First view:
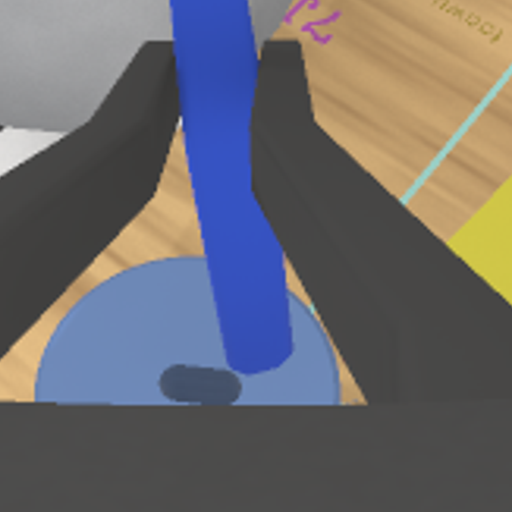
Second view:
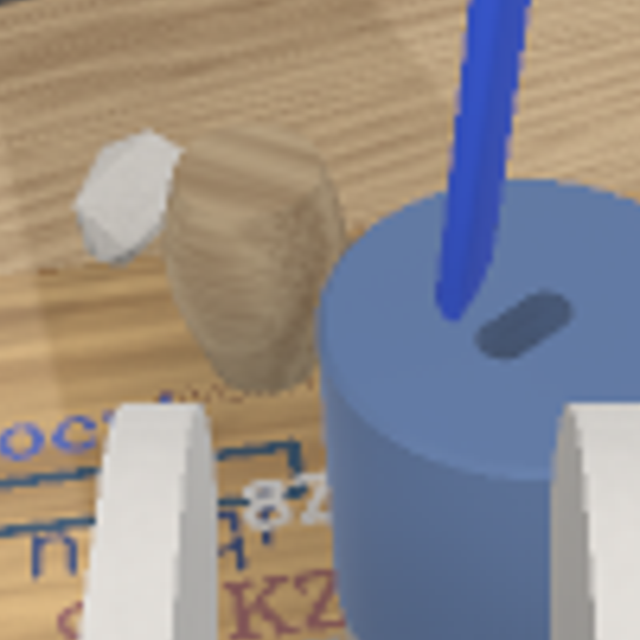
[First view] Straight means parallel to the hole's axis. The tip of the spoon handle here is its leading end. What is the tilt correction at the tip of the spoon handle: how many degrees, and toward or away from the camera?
6° away from the camera
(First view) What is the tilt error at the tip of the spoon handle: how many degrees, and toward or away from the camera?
6° toward the camera
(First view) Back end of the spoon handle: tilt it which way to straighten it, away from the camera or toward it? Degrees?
Toward the camera, 6°
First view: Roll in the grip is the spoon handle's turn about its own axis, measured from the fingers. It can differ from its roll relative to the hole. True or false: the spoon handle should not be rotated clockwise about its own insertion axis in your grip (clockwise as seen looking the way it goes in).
False
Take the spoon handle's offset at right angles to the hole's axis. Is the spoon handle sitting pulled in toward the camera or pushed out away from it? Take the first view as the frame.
Pulled in toward the camera, 3.7 mm.
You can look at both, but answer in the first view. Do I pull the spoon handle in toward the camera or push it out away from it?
Push it out away from the camera, 3.7 mm.
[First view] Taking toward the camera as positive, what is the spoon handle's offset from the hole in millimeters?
3.7 mm
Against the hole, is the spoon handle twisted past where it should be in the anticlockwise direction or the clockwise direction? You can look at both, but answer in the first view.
anticlockwise
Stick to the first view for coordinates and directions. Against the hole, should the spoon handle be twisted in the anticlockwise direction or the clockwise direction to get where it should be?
clockwise
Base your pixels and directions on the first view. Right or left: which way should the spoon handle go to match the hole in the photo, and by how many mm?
Left, 10.8 mm
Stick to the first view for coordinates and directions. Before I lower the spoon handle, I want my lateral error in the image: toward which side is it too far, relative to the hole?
The right.
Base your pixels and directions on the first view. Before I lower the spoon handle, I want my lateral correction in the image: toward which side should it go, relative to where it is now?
The left.
